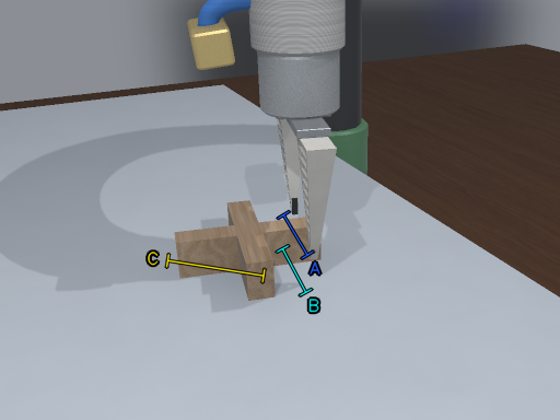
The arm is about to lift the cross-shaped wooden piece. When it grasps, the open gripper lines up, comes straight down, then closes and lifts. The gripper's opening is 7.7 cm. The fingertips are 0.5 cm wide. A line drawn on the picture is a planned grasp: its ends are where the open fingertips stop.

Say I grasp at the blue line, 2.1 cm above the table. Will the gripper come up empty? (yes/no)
no
